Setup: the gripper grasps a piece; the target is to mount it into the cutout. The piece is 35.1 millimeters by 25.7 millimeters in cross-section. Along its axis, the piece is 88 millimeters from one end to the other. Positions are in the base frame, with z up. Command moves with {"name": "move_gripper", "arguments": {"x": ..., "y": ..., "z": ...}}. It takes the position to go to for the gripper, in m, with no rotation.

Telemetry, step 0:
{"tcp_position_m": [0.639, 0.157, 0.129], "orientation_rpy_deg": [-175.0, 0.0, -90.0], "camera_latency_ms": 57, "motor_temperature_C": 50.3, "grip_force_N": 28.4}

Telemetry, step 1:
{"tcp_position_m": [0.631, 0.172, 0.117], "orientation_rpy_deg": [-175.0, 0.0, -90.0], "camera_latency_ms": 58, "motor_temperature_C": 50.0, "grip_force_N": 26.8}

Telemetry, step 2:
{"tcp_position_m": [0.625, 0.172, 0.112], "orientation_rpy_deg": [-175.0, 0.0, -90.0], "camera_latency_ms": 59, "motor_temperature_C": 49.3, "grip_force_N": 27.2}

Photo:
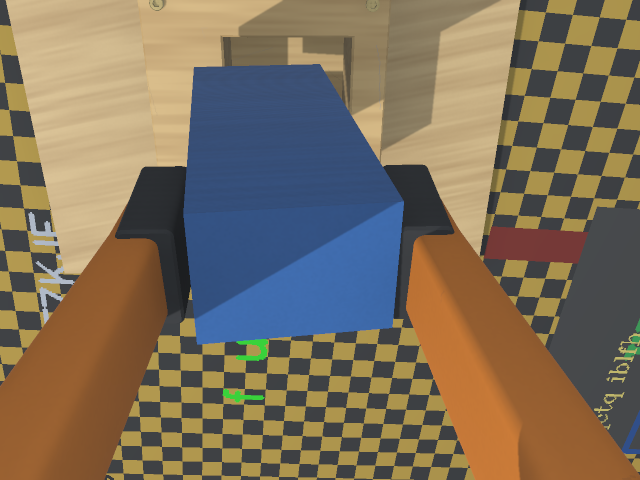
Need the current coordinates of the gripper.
[0.625, 0.172, 0.112]
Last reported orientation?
[-175.0, 0.0, -90.0]
